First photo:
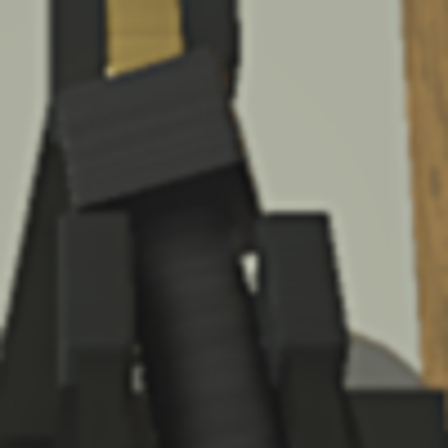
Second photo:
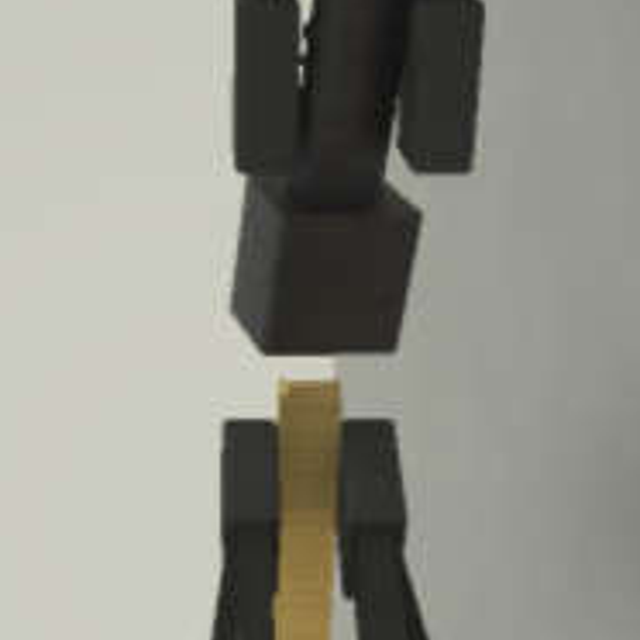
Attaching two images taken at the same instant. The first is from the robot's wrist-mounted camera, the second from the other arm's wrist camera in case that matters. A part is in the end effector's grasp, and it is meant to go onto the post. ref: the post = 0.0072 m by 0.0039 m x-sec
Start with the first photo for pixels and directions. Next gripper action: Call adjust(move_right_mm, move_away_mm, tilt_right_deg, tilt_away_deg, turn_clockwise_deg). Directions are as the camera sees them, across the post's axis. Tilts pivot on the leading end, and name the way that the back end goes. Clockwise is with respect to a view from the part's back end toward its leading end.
adjust(-0.2, 1.7, -6, -1, 16)
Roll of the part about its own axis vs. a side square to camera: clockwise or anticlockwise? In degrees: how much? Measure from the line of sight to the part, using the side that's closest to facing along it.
Anticlockwise, 5.5°
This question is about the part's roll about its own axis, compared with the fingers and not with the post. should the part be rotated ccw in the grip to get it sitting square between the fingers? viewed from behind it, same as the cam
no
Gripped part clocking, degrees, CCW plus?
+16.1°
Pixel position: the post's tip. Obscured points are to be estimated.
(146, 88)
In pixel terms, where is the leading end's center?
(150, 112)
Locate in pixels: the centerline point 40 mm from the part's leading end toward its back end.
(220, 437)
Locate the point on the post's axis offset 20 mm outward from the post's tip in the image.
(153, 232)
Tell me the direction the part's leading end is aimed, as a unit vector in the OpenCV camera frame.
[-0.11, -0.75, 0.65]
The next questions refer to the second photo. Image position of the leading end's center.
(311, 332)
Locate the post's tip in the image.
(309, 383)
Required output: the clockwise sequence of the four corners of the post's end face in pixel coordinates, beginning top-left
(279, 377), (338, 377), (341, 390), (280, 390)
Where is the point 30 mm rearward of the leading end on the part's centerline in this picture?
(355, 58)
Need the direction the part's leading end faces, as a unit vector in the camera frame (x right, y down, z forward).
[-0.11, 0.85, 0.51]
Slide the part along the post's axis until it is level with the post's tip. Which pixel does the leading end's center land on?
(309, 377)
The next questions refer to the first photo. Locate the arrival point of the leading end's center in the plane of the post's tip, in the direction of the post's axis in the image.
(148, 75)
